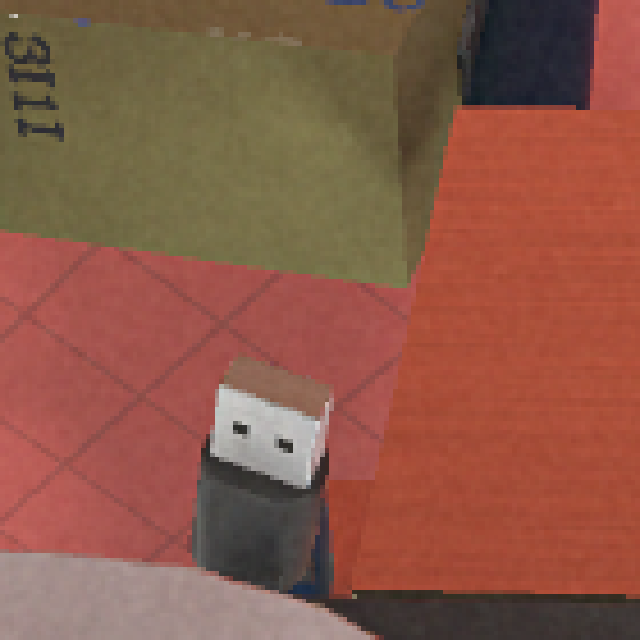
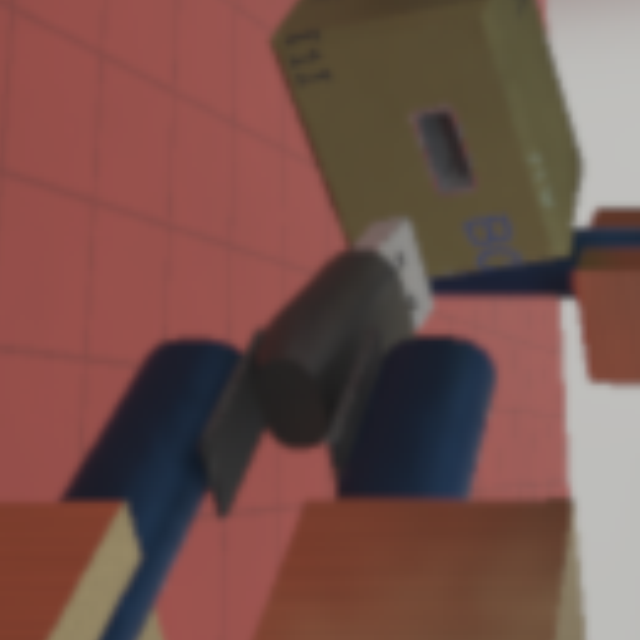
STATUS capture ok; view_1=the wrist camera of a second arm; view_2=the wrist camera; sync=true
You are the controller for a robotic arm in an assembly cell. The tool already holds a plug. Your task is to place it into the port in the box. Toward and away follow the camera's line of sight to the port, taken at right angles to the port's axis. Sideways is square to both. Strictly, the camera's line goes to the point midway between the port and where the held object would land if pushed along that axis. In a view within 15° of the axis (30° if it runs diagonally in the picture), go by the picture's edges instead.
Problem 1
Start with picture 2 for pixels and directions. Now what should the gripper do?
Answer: Swing the plug's rear end 9° right and 9° away from the camera, pivoting on its tip. Then guide it straight in.
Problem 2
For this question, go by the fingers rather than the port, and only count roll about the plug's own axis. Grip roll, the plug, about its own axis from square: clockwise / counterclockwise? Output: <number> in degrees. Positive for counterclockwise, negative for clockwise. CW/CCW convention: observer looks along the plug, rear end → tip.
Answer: 11
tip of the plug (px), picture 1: (277, 385)
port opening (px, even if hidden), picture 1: (255, 184)
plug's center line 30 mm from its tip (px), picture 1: (251, 551)
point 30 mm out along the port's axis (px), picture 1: (278, 401)
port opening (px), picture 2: (445, 151)
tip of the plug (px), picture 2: (404, 265)
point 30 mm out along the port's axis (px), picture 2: (398, 277)
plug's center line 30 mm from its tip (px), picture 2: (308, 382)
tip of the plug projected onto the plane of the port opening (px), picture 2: (446, 152)
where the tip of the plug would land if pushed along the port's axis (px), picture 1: (255, 185)
